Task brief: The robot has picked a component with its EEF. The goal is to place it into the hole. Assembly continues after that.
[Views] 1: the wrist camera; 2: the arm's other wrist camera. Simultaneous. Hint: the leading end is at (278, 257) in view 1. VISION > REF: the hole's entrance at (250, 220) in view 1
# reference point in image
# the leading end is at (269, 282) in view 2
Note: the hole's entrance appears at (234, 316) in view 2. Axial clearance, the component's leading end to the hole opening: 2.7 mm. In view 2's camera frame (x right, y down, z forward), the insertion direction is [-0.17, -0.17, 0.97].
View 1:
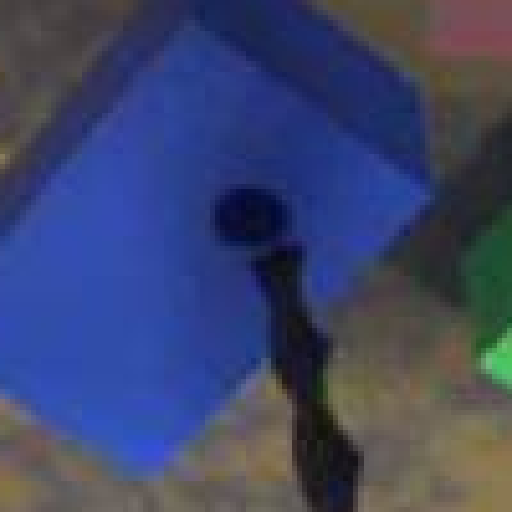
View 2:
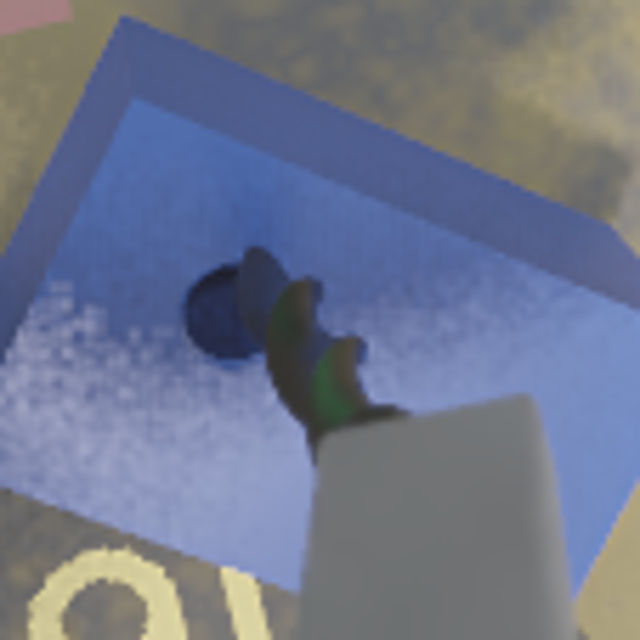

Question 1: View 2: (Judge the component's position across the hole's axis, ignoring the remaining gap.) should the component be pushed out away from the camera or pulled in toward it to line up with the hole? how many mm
pushed out away from the camera, 3 mm
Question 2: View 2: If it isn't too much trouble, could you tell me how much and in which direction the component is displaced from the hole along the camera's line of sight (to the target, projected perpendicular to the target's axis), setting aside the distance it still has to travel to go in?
3 mm toward the camera
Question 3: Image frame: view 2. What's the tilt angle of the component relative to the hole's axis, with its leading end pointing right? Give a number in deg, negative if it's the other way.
-4
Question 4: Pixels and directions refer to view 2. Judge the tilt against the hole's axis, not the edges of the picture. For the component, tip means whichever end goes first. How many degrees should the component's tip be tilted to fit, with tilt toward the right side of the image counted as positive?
4°
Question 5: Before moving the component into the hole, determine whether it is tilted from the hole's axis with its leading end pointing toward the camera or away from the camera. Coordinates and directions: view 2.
away
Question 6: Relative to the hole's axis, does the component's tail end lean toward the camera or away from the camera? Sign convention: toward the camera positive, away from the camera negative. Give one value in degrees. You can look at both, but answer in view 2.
9
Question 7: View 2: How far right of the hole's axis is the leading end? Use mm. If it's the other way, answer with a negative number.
4
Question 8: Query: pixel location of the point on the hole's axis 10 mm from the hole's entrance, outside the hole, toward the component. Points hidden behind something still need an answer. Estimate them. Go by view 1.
(247, 264)
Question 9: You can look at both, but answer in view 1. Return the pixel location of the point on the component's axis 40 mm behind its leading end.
(334, 485)
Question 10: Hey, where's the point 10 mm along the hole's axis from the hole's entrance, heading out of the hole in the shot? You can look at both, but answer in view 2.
(246, 365)
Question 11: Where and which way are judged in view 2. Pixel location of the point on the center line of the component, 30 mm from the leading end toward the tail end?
(327, 378)
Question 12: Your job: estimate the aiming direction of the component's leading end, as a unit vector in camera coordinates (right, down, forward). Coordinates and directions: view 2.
[-0.19, -0.01, 0.98]
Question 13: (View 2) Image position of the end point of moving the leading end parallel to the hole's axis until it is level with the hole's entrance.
(265, 270)
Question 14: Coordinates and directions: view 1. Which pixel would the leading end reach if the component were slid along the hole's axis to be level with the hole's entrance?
(278, 245)
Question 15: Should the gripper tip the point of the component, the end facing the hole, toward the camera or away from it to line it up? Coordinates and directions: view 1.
Away from it
